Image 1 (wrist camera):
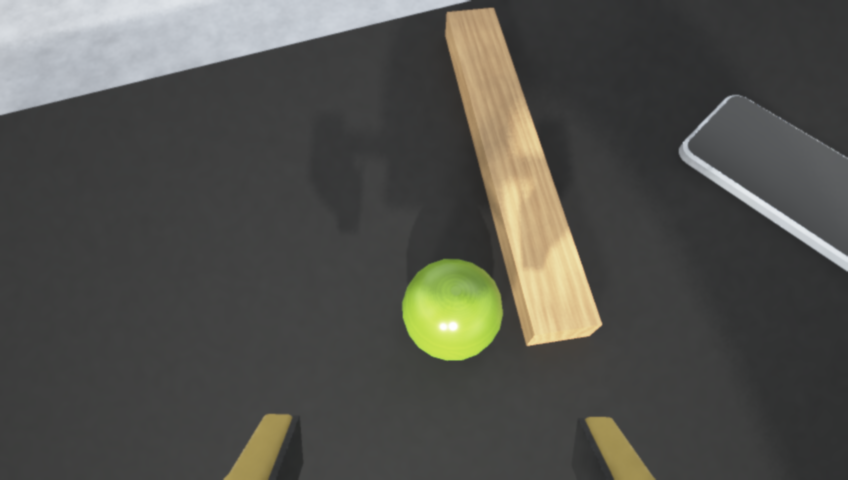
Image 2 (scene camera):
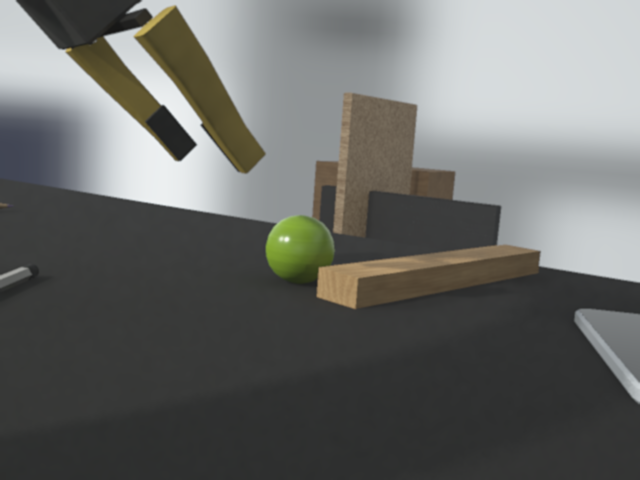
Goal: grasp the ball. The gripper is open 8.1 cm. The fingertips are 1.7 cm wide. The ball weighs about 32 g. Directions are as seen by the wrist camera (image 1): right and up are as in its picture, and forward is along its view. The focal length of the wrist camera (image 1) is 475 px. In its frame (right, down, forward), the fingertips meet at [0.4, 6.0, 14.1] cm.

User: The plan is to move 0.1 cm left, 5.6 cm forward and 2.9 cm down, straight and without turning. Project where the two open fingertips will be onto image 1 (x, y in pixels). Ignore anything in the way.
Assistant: [334, 452] and [529, 453]

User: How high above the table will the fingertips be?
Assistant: 1.9 cm

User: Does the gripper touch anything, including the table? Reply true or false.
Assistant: false

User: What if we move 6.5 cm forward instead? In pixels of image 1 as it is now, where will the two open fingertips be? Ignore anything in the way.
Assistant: [340, 375] and [526, 377]

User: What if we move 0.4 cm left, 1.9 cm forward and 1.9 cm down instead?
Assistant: [304, 471] and [544, 473]

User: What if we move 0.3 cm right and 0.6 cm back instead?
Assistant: [308, 447] and [592, 449]

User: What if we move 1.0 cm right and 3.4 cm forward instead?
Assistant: [353, 400] and [572, 402]

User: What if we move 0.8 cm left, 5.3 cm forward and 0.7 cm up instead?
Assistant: [314, 367] and [512, 369]

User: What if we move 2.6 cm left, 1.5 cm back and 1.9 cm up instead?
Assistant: [189, 392] and [494, 395]
